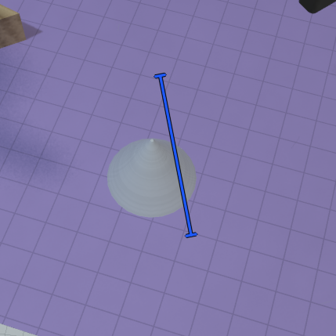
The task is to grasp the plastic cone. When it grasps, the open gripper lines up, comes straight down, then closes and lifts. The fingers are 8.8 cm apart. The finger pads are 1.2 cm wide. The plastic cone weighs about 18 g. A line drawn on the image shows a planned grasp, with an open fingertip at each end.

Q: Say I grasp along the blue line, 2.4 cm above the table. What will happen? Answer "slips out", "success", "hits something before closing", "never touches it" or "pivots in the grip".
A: slips out
